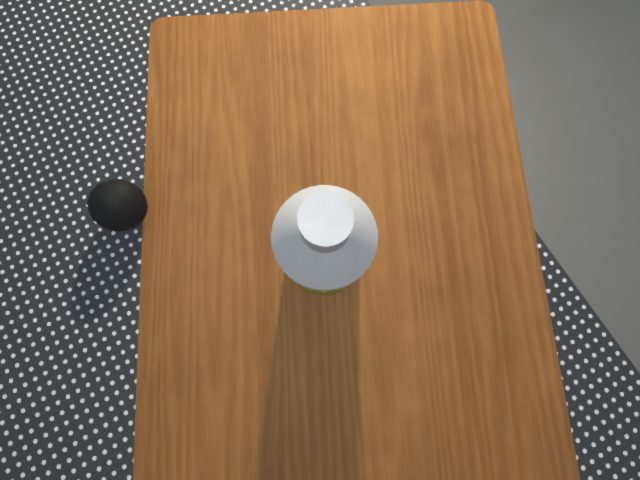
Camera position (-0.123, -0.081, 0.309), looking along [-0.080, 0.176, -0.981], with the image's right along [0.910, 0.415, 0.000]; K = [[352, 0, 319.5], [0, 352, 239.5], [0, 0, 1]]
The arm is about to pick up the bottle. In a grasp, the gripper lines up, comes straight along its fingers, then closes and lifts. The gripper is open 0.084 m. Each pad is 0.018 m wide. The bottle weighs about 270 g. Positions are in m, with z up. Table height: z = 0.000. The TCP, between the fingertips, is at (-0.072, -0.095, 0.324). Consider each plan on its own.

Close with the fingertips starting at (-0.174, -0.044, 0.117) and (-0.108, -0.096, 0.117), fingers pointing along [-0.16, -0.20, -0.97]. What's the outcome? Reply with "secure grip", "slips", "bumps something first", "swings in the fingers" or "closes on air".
slips

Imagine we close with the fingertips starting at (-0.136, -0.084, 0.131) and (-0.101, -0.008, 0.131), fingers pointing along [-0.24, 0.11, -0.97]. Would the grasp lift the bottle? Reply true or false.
false
